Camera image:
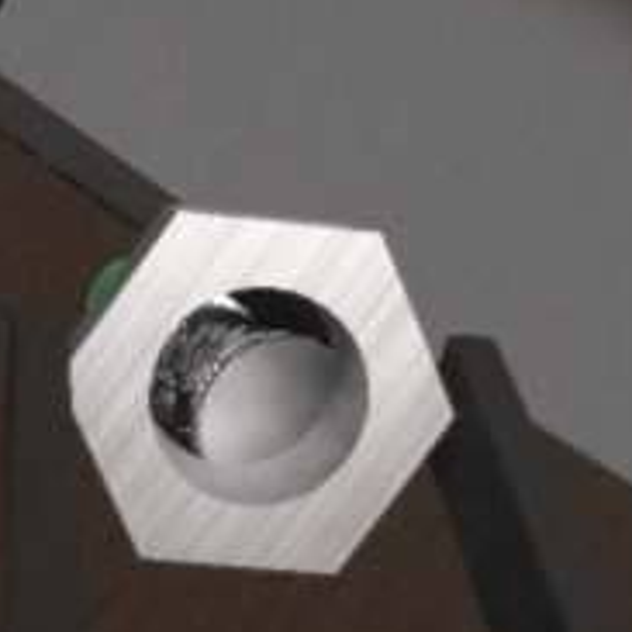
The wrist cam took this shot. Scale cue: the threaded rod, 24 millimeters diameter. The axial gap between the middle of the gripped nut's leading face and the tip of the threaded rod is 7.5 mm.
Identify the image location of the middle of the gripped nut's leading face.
(238, 368)
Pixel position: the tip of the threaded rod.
(283, 424)
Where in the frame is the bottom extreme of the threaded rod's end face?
(280, 505)
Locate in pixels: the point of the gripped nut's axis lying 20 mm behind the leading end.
(260, 397)
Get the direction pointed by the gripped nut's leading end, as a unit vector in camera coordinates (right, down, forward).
[0.01, -0.14, 0.99]
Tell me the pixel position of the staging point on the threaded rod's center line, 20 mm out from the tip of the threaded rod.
(319, 453)
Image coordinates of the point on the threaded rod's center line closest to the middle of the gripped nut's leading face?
(295, 434)
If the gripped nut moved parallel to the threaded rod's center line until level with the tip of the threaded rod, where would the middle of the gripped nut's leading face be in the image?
(227, 360)
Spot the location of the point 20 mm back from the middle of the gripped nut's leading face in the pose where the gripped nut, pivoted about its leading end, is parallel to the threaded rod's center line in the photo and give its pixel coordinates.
(271, 393)
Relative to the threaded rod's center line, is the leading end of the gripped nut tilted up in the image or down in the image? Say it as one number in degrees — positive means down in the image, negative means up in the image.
-1.3
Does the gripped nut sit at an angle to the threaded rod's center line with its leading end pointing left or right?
right
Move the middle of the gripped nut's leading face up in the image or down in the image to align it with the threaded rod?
down
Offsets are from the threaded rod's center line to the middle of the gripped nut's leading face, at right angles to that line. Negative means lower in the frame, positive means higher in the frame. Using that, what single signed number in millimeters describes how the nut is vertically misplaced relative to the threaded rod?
+8.4 mm
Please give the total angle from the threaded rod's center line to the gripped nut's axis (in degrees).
4.0°
